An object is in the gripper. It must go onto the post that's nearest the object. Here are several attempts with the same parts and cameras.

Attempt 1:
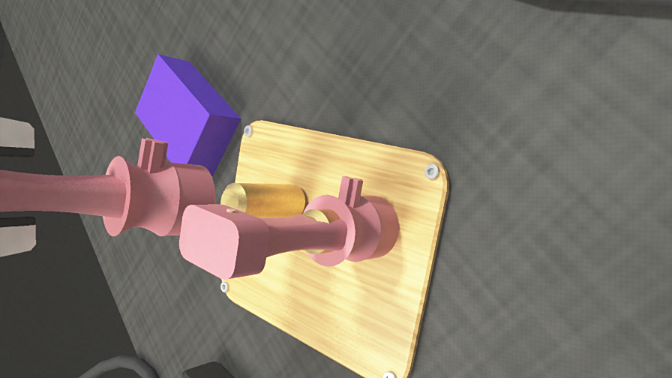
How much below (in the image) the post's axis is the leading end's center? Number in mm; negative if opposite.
-0.7
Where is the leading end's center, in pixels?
[198, 200]
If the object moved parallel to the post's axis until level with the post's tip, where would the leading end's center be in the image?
[240, 199]

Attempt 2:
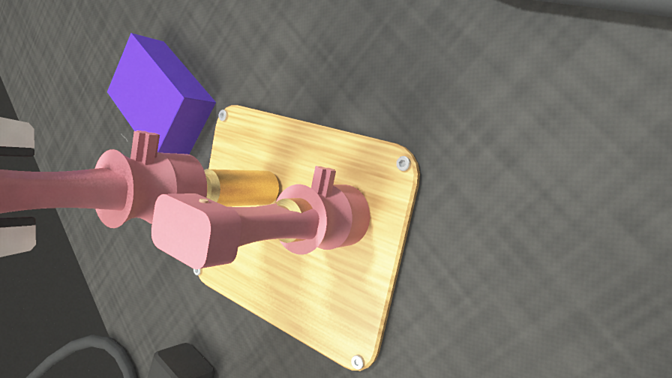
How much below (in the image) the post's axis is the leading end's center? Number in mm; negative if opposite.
-0.3
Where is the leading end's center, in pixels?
[186, 187]
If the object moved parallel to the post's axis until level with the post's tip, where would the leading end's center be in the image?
[212, 187]

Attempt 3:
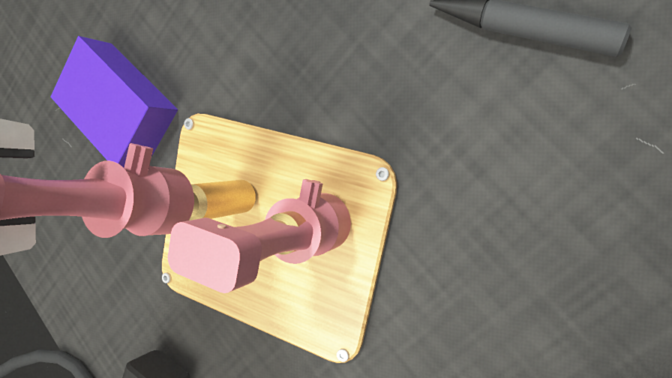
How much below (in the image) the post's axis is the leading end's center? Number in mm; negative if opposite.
-1.7
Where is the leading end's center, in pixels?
[169, 201]
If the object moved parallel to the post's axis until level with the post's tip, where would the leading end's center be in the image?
[189, 198]

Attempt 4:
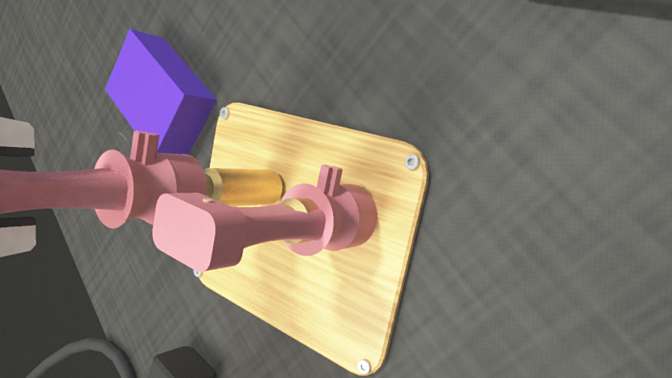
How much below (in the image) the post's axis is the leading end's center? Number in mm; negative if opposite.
0.0
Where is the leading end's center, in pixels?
[185, 188]
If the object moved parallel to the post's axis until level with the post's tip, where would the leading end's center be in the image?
[204, 187]

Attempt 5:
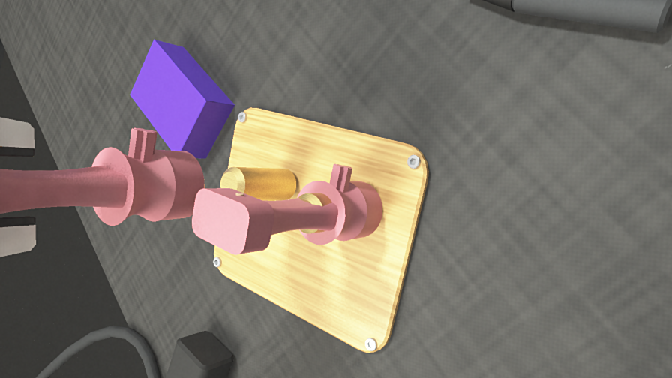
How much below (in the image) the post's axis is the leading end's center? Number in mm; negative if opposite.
-0.2
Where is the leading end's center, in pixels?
[182, 184]
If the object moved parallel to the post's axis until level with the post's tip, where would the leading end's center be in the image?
[242, 184]

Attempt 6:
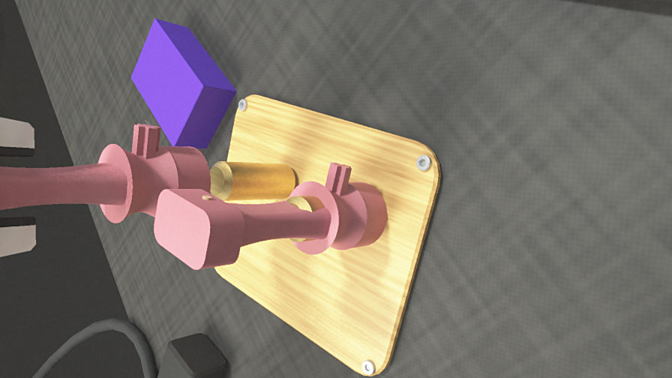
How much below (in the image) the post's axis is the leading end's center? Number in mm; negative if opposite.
0.1
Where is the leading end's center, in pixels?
[191, 181]
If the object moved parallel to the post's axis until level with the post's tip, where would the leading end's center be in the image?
[219, 181]

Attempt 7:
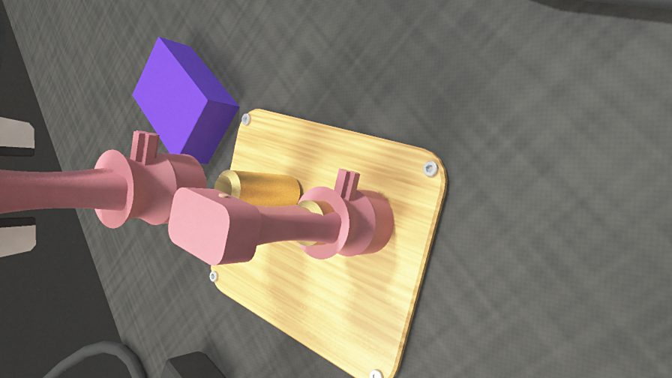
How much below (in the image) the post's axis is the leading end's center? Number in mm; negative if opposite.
0.2
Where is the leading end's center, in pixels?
[185, 188]
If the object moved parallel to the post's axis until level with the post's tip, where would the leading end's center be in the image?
[216, 189]

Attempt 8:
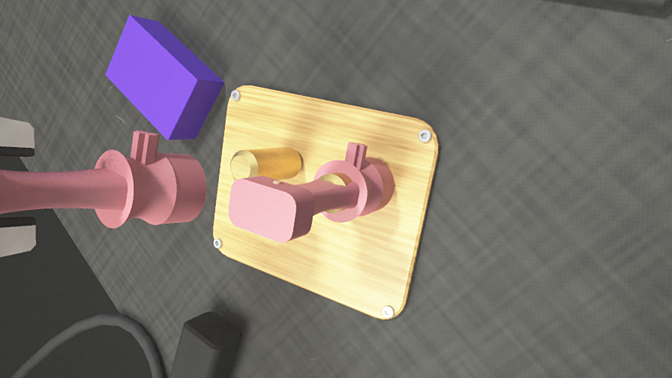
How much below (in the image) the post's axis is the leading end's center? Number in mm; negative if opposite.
4.3
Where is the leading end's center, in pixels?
[185, 188]
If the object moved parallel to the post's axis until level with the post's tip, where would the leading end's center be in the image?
[242, 179]
